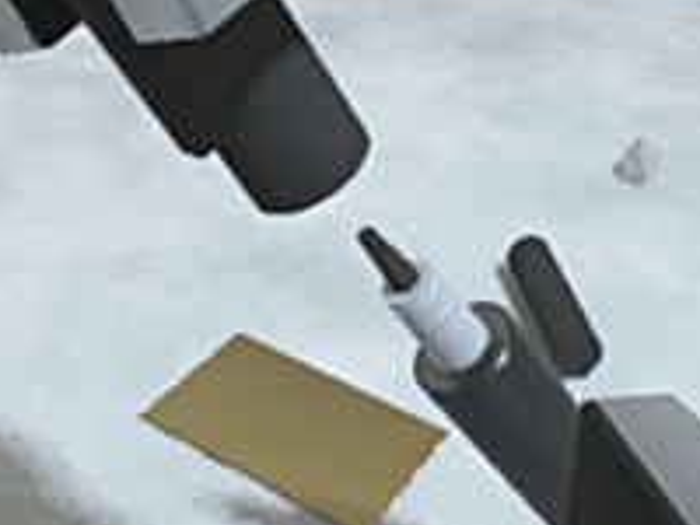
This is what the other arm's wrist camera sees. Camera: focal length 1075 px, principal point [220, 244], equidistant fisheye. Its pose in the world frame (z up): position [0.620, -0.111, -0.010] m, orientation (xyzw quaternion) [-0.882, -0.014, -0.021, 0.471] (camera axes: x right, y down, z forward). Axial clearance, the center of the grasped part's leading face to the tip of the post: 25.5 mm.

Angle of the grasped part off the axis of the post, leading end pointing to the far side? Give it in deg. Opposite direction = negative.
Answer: -1
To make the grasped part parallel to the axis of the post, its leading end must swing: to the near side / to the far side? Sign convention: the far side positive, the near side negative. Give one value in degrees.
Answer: 1
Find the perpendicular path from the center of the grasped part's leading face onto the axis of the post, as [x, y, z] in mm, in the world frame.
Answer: [-6.1, 22.9, -3.2]
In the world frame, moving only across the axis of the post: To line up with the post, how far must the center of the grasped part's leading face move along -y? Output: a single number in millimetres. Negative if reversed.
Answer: -22.9
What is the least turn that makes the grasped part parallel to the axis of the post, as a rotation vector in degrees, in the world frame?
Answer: [2, -5, 1]
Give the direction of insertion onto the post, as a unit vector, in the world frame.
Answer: [0.65, 0.07, -0.76]
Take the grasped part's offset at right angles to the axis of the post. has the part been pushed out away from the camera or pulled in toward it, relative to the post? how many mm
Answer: pulled in toward the camera, 23.9 mm
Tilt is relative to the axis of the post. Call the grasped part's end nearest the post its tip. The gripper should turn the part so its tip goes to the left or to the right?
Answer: So the tip goes to the right.
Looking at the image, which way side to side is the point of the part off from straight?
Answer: Left
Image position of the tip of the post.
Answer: [365, 233]
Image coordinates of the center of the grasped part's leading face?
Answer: [312, 170]
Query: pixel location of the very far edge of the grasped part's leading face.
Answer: [292, 147]
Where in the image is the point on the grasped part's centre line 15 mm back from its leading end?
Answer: [226, 46]
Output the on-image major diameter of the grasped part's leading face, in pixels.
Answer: 134 px
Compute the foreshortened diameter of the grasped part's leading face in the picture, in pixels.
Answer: 65 px
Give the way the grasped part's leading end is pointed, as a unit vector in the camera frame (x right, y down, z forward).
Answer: [0.54, 0.69, 0.49]
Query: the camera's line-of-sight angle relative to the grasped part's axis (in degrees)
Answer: 61°
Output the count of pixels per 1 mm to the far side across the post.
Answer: 4.5
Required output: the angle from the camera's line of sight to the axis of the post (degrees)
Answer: 56°
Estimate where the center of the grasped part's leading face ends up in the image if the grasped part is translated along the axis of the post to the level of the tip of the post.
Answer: [447, 328]
